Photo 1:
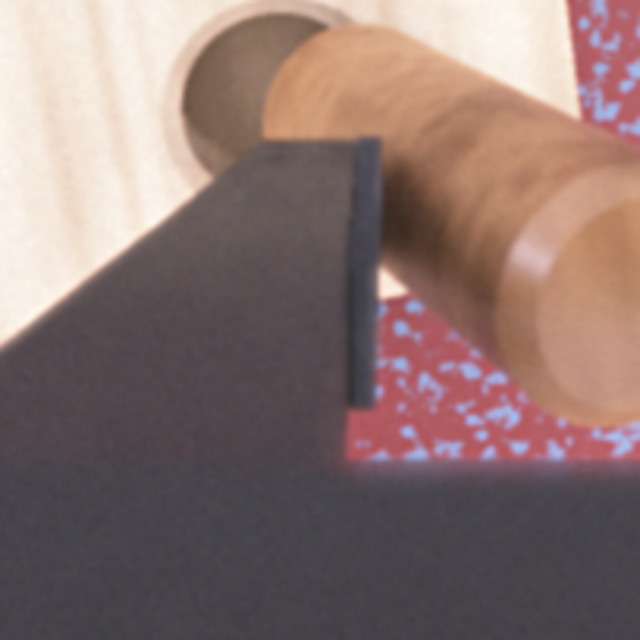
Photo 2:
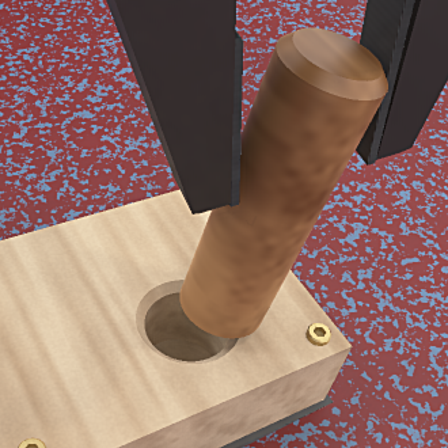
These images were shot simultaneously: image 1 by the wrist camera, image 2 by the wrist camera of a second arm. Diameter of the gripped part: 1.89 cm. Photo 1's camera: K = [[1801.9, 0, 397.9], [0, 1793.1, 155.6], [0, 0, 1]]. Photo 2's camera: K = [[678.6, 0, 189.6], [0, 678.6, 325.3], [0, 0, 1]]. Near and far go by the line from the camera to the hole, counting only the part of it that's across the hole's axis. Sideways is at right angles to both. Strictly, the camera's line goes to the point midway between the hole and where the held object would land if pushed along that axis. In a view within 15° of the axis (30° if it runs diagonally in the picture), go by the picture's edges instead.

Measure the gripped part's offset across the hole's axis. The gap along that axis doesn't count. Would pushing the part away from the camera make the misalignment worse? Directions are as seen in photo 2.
Yes
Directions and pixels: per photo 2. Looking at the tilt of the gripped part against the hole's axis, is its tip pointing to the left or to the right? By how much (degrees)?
8° left
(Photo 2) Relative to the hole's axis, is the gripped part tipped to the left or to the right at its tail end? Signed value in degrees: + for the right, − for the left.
8
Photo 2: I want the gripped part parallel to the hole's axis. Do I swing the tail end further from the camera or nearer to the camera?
nearer
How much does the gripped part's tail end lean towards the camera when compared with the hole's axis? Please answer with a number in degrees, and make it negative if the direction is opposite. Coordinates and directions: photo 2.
-5
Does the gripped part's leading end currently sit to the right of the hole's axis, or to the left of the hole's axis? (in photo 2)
right
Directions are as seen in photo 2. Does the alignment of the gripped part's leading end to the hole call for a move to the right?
no
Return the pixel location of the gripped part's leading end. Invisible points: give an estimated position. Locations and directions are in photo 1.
(351, 114)
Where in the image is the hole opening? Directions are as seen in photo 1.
(280, 112)
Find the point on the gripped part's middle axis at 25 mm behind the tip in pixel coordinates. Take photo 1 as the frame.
(444, 176)
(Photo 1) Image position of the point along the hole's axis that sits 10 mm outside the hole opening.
(292, 136)
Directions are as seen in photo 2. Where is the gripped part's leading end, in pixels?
(218, 310)
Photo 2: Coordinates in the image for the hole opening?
(188, 320)
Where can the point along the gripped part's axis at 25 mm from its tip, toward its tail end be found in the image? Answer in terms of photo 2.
(258, 225)
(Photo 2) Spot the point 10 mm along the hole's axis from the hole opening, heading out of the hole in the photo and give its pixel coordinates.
(194, 290)
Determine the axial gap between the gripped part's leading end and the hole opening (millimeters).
1.4
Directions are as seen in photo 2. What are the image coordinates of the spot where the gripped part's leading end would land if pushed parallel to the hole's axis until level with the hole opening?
(217, 314)
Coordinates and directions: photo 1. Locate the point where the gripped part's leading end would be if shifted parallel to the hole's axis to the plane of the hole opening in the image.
(349, 111)
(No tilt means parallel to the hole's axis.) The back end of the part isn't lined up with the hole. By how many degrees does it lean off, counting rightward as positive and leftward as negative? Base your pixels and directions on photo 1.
+9°
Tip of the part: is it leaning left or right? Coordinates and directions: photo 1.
Left.
